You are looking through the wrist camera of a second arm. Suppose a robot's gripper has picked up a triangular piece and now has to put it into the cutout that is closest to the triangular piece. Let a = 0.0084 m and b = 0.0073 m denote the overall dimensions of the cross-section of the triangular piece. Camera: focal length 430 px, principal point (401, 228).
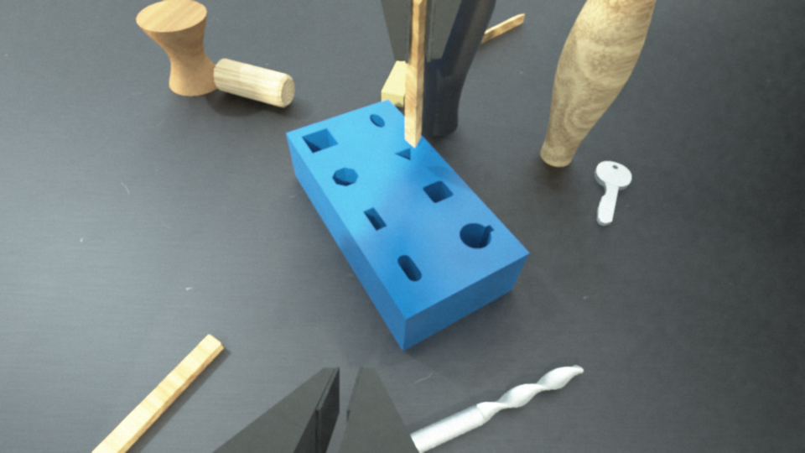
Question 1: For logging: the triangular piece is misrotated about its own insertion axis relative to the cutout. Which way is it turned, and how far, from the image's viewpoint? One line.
clockwise 24 degrees
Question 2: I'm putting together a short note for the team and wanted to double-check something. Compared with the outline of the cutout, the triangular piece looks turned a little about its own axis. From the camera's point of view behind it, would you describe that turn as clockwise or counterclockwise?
Clockwise
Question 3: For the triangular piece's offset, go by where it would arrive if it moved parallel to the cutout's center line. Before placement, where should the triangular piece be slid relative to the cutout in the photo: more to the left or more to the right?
It should be slid more to the left.
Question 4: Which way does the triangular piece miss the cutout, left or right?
right
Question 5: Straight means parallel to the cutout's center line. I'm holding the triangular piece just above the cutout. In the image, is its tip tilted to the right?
Yes
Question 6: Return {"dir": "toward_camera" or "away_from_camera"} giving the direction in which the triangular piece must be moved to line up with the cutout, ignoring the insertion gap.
{"dir": "away_from_camera"}
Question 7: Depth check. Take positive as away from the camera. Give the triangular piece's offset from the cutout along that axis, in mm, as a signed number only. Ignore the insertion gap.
-5.3
